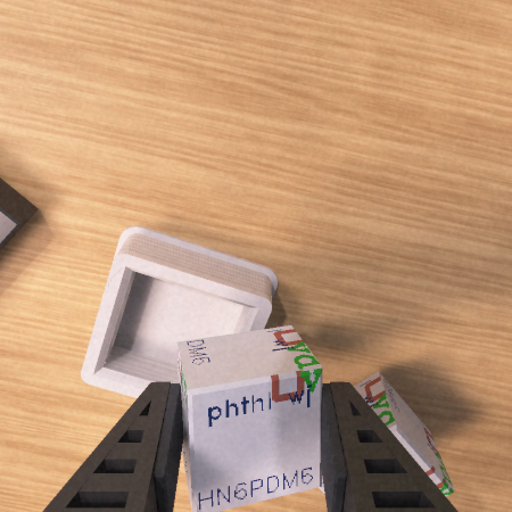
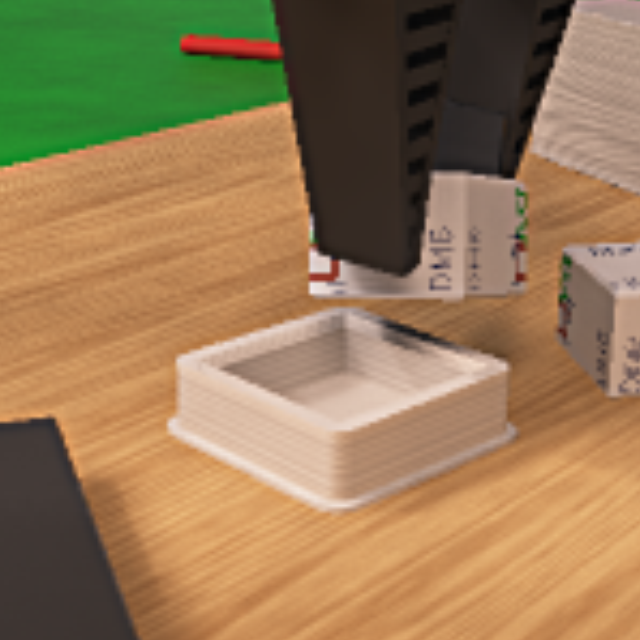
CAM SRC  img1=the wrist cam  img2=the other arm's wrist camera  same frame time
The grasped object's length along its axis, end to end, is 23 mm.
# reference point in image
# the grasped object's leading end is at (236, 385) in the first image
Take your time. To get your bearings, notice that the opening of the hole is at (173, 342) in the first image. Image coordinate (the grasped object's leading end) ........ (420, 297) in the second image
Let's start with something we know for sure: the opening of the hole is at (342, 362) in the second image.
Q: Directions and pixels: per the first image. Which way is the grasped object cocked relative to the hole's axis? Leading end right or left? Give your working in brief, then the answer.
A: Leading end at (236, 385)
20 mm back along its center line: (256, 435)
If it were straight, that would be at (232, 449)
The difference has a component of 21.4 px right
At about 4.33 px/mm, that's 21.4 / 4.33 = 4.9 mm
Its rear end leans asin(4.9 / 20) = 14° that way, so its leading end points left
Final answer: left

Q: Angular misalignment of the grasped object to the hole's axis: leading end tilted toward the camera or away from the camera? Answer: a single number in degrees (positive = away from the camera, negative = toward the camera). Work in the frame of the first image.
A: +12

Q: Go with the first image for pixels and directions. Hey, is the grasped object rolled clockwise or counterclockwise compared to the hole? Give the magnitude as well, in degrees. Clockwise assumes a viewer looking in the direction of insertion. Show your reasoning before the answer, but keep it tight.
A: Across its leading end, its midline runs from (182, 394) to (287, 376)
Matched to the hole, that would run from (184, 377) to (285, 392)
So it's rolled about 19° counterclockwise
Final answer: counterclockwise, 19 degrees

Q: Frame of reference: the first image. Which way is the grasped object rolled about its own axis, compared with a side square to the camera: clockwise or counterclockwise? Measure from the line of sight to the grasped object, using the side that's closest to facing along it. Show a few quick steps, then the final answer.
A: Across its leading end, its midline runs from (182, 394) to (287, 376)
Square to the camera, that would run from (185, 410) to (285, 361)
So it's rolled about 18° clockwise
Final answer: clockwise

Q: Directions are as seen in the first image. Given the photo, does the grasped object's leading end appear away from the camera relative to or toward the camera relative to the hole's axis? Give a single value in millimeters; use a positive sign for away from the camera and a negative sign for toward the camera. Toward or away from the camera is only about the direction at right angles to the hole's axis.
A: +3.9

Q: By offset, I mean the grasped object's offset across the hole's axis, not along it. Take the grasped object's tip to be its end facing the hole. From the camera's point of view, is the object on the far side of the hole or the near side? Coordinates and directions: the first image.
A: The far side

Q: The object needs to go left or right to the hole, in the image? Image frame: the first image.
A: Left
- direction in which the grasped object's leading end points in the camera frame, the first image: [-0.26, -0.14, 0.96]
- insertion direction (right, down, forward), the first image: [0.02, -0.30, 0.95]
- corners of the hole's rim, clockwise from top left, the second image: (211, 359), (345, 317), (474, 365), (339, 415)
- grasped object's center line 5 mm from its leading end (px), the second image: (420, 271)
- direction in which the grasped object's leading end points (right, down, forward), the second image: [0.00, 1.00, 0.00]
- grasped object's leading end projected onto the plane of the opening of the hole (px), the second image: (418, 337)
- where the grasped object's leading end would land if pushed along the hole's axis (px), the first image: (237, 364)

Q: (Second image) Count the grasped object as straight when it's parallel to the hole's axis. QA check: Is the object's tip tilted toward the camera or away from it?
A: The tip is tilted 18° toward the camera.

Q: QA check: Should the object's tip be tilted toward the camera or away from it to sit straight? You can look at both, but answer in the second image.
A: The tip should be tilted 18° away from the camera.
